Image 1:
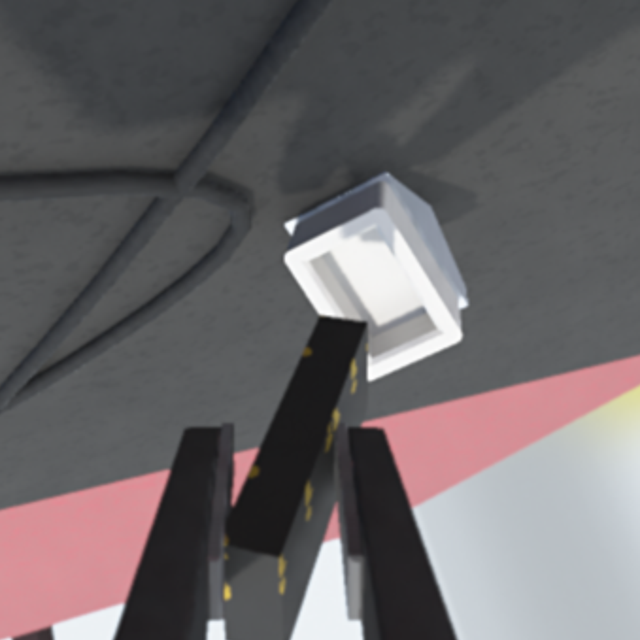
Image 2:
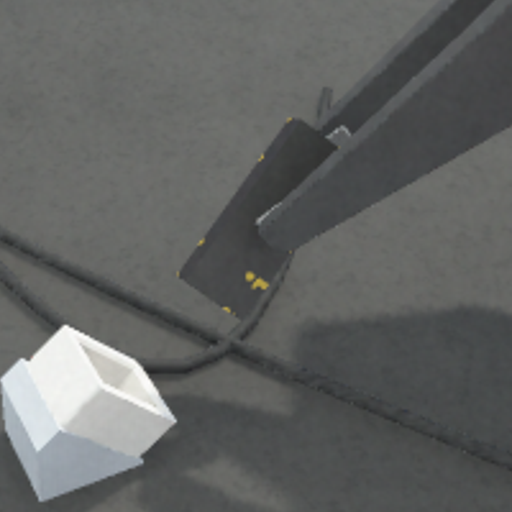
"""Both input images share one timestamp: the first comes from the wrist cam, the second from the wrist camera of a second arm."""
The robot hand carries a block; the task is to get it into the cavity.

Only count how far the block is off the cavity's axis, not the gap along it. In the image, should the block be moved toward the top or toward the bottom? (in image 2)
Top
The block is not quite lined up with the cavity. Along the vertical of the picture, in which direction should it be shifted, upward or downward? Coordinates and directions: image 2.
Upward
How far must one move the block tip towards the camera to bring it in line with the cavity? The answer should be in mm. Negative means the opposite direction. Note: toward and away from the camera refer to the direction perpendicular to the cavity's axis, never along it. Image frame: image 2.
4.4
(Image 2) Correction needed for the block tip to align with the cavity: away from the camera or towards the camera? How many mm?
4.4 mm towards
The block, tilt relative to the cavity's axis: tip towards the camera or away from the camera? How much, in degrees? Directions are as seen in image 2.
6.9° towards
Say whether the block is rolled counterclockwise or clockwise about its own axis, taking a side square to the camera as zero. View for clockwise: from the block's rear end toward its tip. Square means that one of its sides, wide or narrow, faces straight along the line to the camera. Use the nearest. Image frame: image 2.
counterclockwise
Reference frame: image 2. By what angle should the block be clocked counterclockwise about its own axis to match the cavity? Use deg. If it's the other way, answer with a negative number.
31.4
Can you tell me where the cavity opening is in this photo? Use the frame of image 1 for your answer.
(373, 297)
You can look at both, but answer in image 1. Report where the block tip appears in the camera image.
(344, 361)
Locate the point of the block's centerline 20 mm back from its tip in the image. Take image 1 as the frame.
(309, 450)
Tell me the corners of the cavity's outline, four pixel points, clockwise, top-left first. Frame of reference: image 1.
(307, 262), (374, 229), (438, 331), (371, 361)
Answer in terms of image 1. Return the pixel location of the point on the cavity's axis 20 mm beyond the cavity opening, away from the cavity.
(367, 355)
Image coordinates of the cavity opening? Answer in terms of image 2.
(120, 374)
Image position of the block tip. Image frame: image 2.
(209, 297)
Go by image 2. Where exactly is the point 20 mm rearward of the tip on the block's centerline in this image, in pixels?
(259, 228)
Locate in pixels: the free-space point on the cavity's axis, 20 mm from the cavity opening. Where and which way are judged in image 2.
(179, 315)
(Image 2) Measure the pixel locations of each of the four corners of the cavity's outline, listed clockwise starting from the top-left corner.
(77, 338), (135, 367), (163, 409), (103, 381)
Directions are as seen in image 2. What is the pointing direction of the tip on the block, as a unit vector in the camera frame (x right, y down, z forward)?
[-0.57, 0.82, 0.10]
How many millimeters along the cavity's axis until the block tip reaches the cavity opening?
27.3 mm
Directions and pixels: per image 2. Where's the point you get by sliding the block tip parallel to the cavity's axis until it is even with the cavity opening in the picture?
(129, 376)
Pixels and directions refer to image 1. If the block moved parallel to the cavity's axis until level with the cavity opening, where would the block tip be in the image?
(355, 280)
